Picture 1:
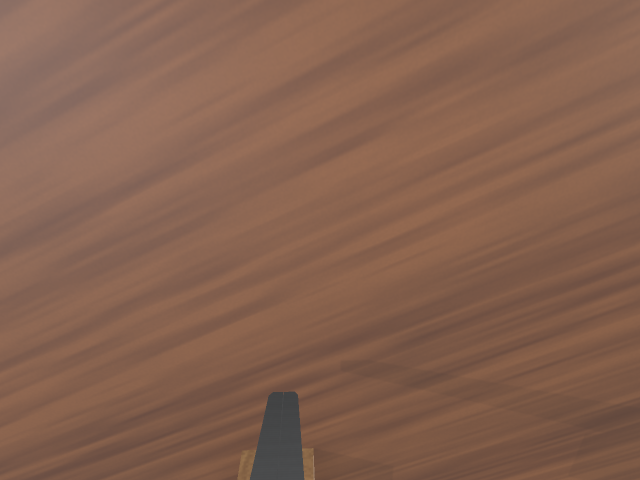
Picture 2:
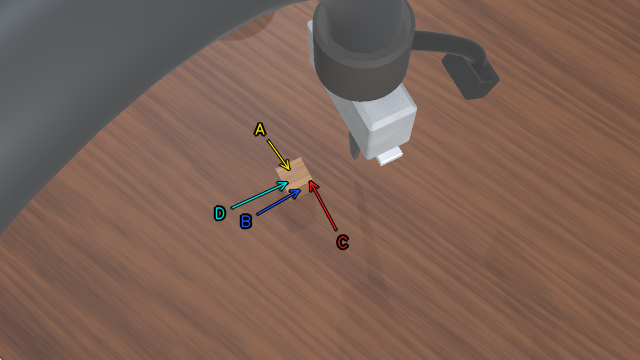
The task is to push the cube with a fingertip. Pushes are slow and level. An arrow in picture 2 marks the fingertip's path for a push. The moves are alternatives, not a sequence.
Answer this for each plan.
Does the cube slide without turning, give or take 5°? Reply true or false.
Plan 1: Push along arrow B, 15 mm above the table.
false
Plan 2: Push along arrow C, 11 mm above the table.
false
